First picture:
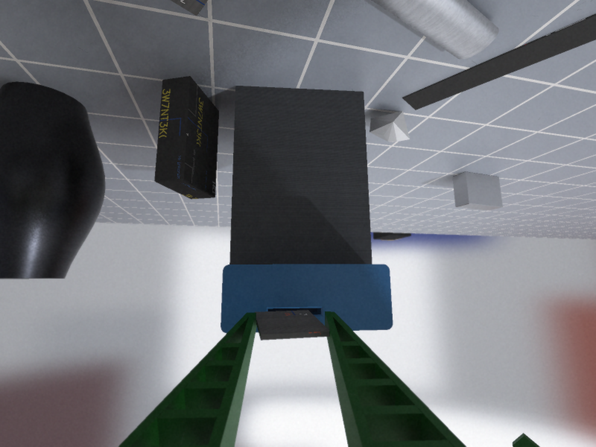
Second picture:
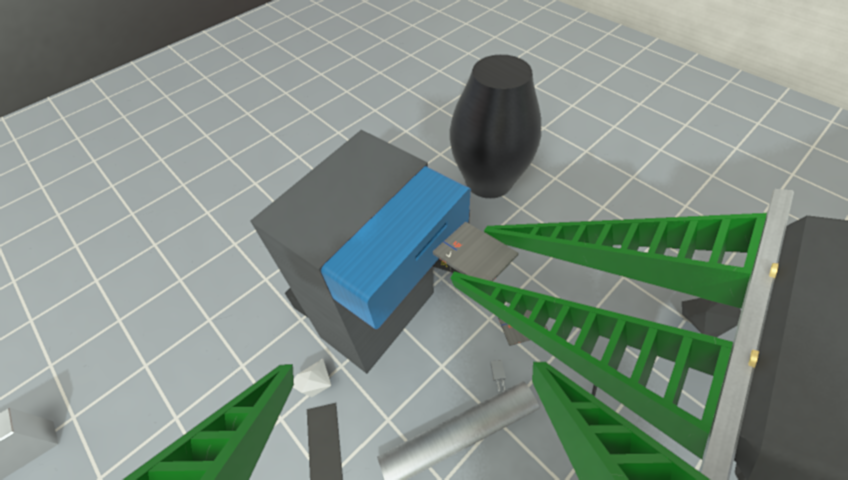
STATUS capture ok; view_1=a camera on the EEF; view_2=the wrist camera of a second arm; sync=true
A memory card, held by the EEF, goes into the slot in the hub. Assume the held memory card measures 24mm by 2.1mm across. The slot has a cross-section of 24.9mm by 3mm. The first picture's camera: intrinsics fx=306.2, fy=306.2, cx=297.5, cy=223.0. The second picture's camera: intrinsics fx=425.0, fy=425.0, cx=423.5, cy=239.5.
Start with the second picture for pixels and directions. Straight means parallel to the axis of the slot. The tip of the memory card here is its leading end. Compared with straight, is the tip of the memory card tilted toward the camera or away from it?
The tip is tilted 9.9° away from the camera.
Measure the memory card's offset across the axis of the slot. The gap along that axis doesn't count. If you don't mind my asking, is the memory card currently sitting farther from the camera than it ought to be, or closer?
farther
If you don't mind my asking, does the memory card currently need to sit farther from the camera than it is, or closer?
closer
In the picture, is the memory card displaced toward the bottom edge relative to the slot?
No
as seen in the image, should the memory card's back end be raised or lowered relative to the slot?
it should be raised.
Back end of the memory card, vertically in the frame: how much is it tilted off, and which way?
2.3°, down
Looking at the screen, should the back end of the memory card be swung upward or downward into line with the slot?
upward
